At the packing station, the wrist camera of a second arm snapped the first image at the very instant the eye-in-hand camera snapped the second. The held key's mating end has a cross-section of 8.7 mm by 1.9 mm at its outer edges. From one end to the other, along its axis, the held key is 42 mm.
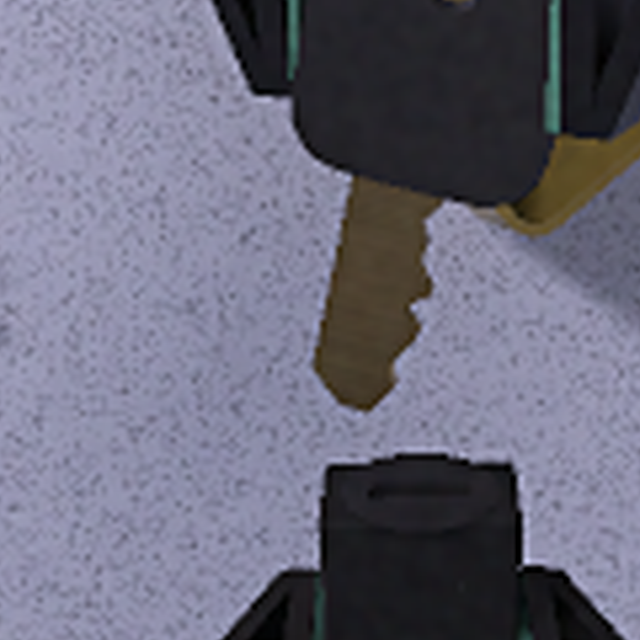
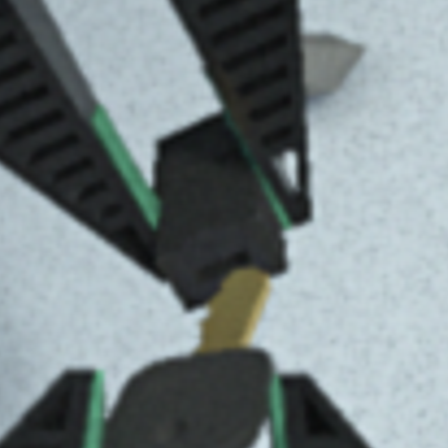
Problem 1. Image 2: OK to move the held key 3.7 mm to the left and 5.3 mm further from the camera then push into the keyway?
Not yet. Swing the held key's tail end 15° to the right, pivoting on its tip. Twist it 7° anticlockwise, as seen from its tail end. Then make that move, and push it straight in.
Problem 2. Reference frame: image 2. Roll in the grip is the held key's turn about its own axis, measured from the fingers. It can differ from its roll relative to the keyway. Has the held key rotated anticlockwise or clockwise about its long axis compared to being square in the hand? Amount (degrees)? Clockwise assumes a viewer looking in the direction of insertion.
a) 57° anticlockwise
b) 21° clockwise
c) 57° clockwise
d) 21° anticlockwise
d
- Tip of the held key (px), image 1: [356, 403]
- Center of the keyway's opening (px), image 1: [420, 490]
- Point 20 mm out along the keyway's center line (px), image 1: [418, 289]
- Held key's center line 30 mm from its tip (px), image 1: [431, 80]
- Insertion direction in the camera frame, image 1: [0.01, 0.89, 0.46]
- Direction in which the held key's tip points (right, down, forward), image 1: [-0.22, 0.80, 0.56]
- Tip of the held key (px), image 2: [246, 274]
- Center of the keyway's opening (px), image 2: [222, 267]
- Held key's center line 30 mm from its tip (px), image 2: [192, 400]
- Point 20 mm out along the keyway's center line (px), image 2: [224, 343]
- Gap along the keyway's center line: 10.7 mm
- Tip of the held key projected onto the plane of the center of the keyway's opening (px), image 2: [244, 236]
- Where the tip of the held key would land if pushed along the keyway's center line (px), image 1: [359, 509]
